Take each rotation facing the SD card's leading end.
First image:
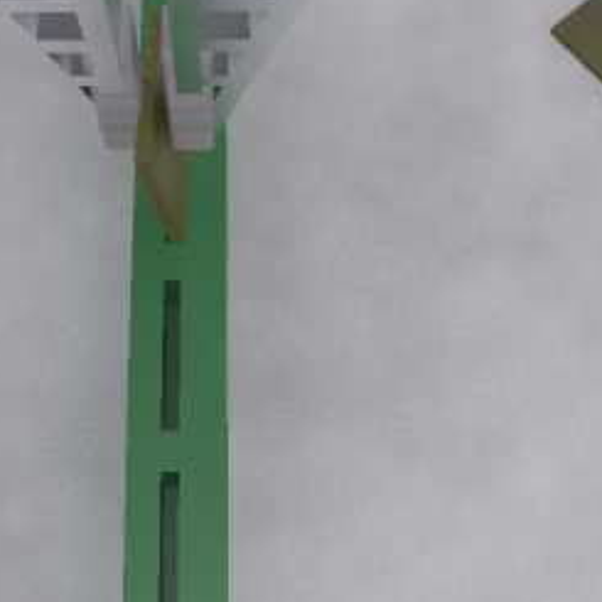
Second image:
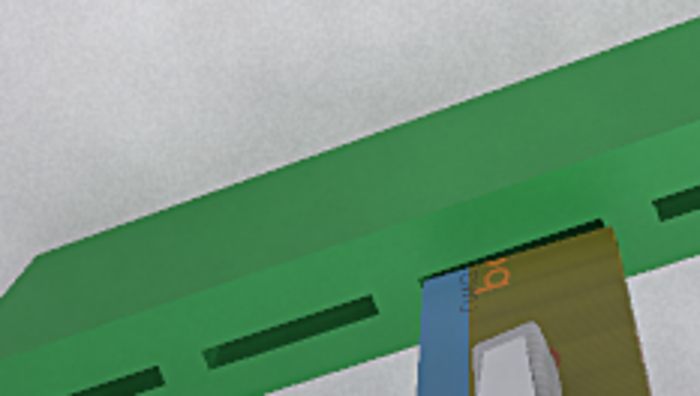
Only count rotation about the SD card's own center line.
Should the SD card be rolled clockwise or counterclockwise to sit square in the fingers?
Clockwise

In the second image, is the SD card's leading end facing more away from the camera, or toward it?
Away
